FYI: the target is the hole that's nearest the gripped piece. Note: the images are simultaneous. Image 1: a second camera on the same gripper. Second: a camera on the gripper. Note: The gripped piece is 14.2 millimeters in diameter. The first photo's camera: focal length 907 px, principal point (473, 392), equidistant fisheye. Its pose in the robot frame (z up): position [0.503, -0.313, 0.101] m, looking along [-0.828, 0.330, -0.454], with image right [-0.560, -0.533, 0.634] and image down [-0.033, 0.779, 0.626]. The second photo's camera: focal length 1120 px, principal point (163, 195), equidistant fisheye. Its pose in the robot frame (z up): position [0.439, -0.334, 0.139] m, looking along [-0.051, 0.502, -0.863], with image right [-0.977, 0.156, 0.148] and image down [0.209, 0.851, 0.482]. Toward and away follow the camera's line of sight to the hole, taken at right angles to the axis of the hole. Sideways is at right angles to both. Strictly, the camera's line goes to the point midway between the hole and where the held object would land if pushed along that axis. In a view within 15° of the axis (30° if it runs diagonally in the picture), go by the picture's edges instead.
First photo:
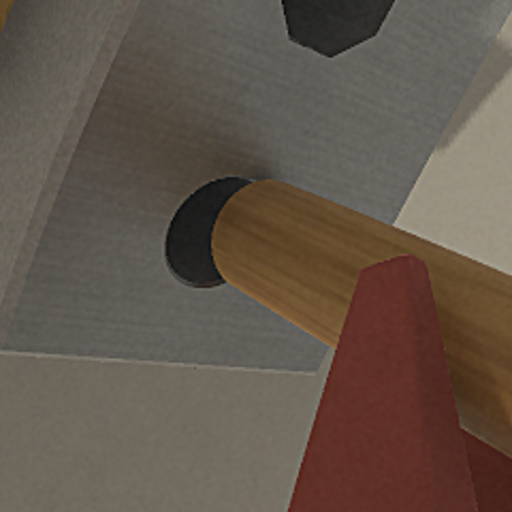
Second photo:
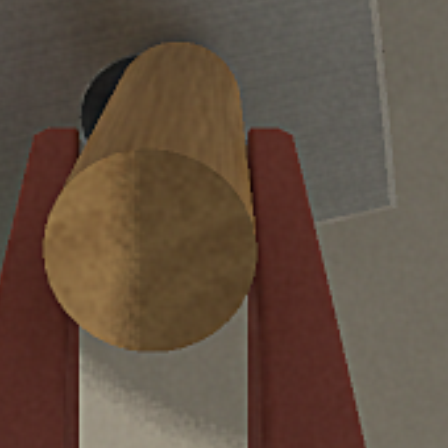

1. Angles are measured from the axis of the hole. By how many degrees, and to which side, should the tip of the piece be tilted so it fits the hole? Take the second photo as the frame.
6.5° to the left
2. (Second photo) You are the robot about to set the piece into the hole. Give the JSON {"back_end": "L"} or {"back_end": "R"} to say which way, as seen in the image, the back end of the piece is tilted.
{"back_end": "L"}
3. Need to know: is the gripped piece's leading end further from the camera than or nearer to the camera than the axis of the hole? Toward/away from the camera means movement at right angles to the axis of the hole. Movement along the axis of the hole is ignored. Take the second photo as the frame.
nearer
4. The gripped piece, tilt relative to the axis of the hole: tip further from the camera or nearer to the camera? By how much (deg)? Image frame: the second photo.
further, 12.7°
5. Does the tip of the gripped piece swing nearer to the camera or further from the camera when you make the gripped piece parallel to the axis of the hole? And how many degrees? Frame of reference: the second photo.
nearer, 12.7°
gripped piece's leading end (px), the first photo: (263, 236)
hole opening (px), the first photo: (220, 233)
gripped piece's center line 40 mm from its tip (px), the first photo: (483, 349)
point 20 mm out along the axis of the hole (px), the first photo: (313, 317)
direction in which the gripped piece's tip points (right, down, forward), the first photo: [-0.66, -0.38, 0.65]
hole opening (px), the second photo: (143, 116)
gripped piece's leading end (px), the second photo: (178, 103)
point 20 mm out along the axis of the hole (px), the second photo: (167, 185)
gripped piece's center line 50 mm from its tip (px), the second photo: (153, 230)
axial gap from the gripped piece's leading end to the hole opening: 0.003 m
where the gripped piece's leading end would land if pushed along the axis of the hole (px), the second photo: (174, 94)
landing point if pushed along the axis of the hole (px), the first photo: (250, 225)
